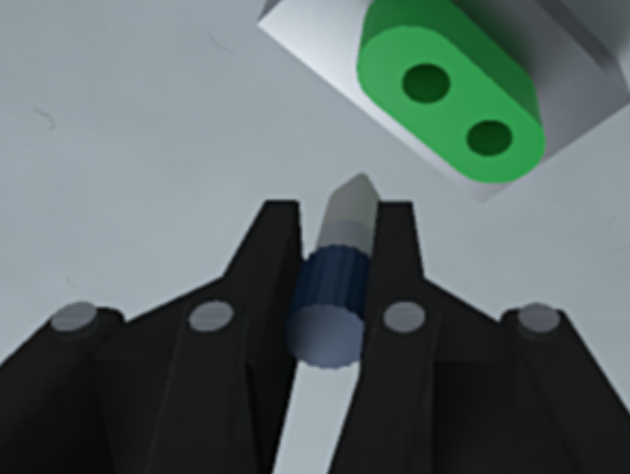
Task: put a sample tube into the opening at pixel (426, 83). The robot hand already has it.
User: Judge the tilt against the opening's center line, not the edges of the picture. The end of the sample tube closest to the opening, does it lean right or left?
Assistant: It leans right.
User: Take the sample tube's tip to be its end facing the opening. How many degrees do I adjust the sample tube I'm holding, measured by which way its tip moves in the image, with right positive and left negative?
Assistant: -3°
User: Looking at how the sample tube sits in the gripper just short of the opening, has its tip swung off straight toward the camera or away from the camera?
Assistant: Its tip has swung 7° away from the camera.
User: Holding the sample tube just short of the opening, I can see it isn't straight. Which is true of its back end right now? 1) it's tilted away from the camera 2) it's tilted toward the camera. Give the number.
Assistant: 2
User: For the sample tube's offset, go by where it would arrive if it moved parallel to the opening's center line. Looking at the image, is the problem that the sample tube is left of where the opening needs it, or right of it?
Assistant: It's left of it.
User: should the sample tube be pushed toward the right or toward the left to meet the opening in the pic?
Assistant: toward the right
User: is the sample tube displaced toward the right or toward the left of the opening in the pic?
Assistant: toward the left
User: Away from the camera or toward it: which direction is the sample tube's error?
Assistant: Away from the camera.
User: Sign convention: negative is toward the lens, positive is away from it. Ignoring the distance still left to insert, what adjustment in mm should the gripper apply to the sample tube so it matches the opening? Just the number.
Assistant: -3
